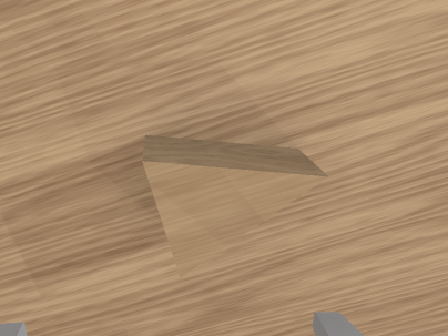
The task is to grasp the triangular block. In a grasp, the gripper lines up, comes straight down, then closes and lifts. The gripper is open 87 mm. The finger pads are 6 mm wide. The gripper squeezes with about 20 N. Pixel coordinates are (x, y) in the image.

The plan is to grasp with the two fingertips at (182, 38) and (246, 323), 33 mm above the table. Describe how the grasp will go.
A finger catches its edge, and pushes it aside.
